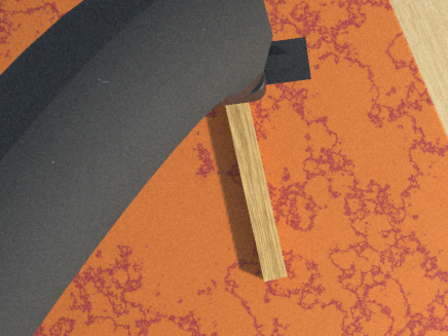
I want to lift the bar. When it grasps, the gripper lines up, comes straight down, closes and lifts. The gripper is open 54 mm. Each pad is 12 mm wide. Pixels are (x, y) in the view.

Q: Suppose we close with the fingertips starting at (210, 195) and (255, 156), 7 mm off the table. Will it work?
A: No.
